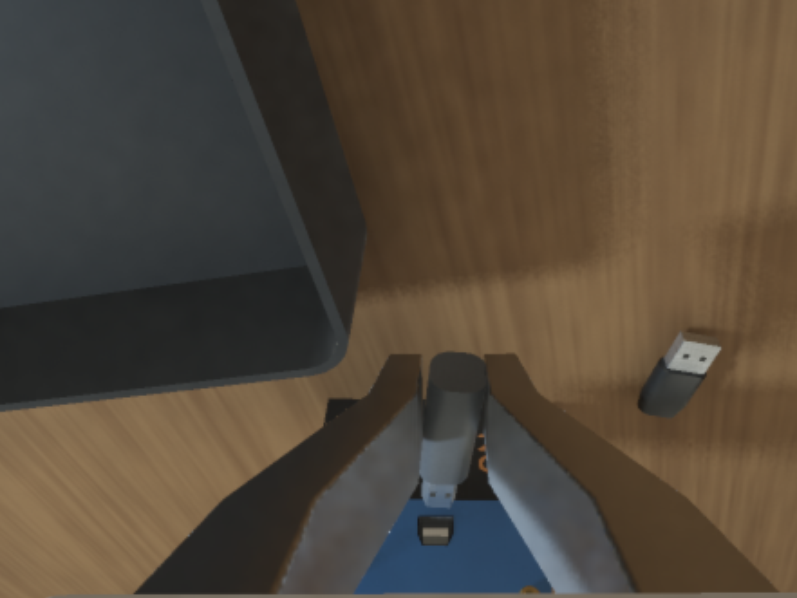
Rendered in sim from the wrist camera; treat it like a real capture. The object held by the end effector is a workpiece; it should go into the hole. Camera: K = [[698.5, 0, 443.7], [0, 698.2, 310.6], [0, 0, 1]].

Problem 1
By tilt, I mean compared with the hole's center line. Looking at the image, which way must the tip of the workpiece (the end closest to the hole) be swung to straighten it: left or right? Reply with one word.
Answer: right

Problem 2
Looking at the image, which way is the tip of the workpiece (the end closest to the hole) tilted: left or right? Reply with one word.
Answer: left

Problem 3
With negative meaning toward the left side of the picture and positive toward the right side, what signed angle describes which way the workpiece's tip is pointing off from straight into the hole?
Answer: -6°

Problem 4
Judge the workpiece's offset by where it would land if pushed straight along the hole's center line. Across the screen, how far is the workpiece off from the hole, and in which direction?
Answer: 1.1 mm to the right

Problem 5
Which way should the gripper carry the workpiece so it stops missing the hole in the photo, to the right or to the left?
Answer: It should carry it to the left.
